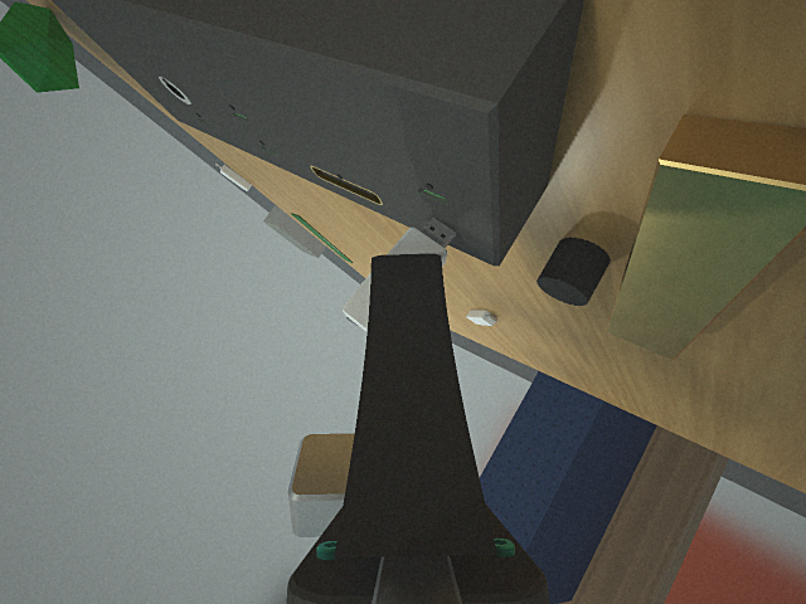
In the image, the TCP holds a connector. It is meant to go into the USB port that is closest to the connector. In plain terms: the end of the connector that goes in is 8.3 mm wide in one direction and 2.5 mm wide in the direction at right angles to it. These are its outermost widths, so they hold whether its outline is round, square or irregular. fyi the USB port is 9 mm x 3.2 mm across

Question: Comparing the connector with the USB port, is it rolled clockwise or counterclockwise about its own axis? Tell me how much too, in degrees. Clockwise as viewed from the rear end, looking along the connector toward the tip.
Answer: 11 deg clockwise
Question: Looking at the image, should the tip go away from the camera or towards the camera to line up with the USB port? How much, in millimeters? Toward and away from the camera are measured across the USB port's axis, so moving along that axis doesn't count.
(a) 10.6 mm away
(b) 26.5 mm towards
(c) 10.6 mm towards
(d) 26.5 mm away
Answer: c
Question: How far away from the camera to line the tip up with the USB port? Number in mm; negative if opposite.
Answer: -10.6
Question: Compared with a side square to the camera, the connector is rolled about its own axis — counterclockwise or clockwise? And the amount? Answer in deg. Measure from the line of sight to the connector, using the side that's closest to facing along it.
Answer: 14 deg counterclockwise
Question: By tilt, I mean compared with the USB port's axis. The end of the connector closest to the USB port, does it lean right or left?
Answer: It leans right.
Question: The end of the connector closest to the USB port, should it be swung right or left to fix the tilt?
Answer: It should be swung left.
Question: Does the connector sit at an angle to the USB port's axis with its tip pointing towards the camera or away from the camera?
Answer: Away
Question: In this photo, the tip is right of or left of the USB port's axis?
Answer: Right
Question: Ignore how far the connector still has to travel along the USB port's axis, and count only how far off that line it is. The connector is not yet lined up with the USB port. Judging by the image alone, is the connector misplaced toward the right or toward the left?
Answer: Toward the right
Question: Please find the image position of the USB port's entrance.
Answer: (432, 196)
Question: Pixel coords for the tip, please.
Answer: (444, 225)
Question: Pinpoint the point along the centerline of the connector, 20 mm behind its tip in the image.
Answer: (399, 279)
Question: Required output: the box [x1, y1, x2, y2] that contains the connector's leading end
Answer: [432, 217, 456, 234]
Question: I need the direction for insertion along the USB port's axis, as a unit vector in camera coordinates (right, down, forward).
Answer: [0.53, -0.83, 0.15]
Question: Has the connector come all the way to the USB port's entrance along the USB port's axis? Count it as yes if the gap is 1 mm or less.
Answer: Yes
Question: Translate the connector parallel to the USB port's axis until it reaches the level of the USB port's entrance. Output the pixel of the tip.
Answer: (445, 224)
